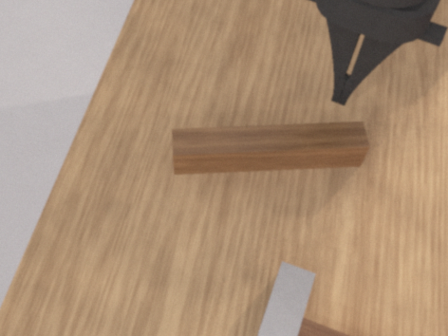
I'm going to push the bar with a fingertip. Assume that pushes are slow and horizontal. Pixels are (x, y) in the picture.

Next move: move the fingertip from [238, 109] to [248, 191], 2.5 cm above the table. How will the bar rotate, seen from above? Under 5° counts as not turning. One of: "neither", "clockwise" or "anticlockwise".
anticlockwise
